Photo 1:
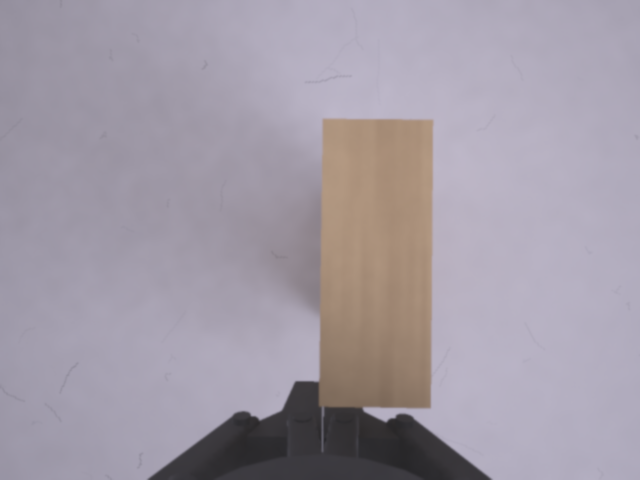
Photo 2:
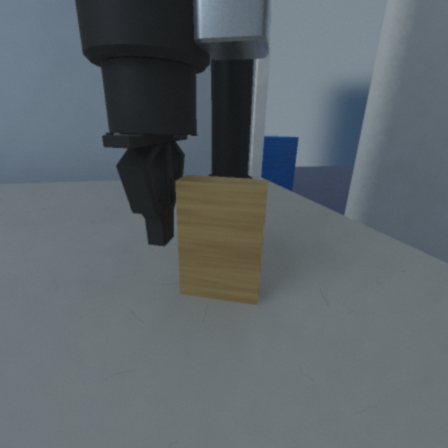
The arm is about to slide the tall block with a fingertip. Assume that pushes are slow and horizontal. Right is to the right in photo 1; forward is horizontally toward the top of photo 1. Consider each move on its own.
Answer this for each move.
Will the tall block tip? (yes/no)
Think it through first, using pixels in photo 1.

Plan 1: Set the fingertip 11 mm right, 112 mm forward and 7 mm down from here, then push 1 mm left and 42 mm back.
Center of mass: (356, 256)
Path: (354, 79) to (352, 196)
The push is 24 mm up, and the edge of the base is 28 mm past the center of mass.
Tipping takes table friction over about 1.2, and most tables have less.
Answer: no

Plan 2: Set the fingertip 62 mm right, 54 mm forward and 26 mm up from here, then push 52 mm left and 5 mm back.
Center of mass: (356, 256)
Path: (557, 239) to (359, 259)
The push is 57 mm up, and the edge of the base is 11 mm past the center of mass.
Tipping takes table friction over about 0.2, and most tables have more.
Answer: yes
